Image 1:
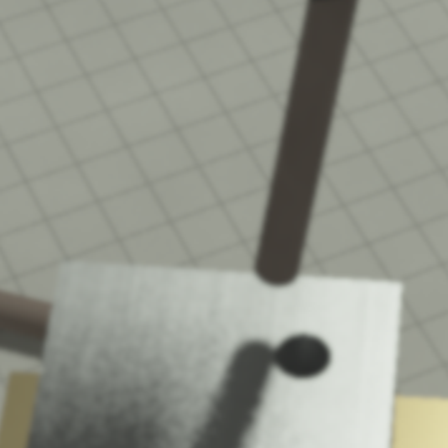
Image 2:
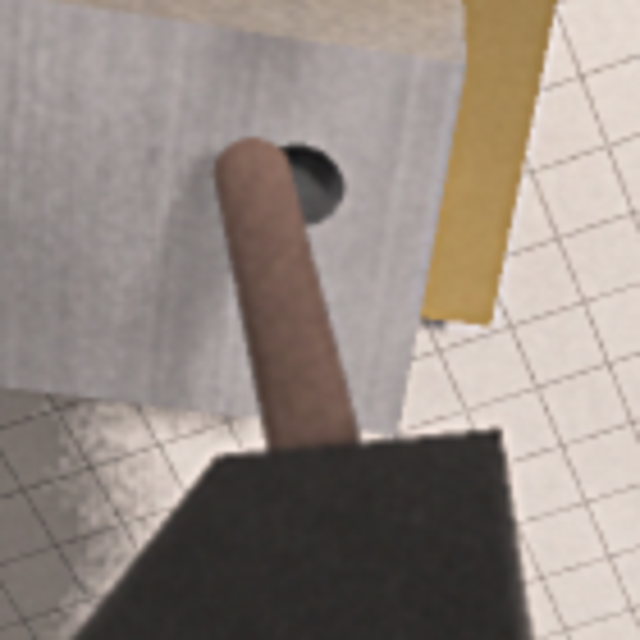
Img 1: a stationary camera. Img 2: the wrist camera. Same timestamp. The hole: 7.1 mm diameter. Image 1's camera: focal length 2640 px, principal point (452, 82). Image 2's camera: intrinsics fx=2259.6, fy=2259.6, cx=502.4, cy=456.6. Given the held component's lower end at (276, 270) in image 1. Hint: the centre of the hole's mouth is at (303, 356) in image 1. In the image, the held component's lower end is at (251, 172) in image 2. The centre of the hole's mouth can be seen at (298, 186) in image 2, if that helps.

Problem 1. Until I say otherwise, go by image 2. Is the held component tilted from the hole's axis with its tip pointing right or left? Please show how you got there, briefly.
Tip at (251, 172)
30 mm back along its center line: (297, 373)
If it were straight, that would be at (225, 399)
The difference has a component of 69.5 px right
At about 16.67 px/mm, that's 69.5 / 16.67 = 4.2 mm
Its tail end leans asin(4.2 / 30) = 8° that way, so its tip points left
=> Left

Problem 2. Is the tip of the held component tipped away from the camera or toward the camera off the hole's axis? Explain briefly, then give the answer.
If it were straight, the held component would be seen about 27° from end-on
It's seen about 24° from end-on
Its tail end leans 27 - 24 = 3° toward the camera, so its tip points away from the camera
=> Away

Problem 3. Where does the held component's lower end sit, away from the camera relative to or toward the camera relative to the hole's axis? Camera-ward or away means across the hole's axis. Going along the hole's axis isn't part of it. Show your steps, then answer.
Image 2: tip at (251, 172), hole at (298, 186)
Image 1: tip at (276, 270), hole at (303, 356)
Let g be the gap along the axis, d the offset away from image 2's camera, and s the offset to the right in image 2
s ≈ -3.5 mm
In image 2 it looks -0.7 mm out along the axis: 0.46 g + 0.89 d + 0.02 s = -0.7
In image 1 it looks 10.1 mm out along the axis: 0.6 g - 0.8 d - 0.04 s = 10.1
Solving: g = 9.3 mm, d = -5.5 mm
=> Toward
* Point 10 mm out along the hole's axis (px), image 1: (303, 304)
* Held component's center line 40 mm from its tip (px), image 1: (328, 21)
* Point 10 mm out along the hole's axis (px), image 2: (293, 249)
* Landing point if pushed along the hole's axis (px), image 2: (258, 116)
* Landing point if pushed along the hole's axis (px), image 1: (276, 318)

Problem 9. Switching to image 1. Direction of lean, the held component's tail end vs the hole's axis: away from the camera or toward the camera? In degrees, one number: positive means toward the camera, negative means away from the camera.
-4
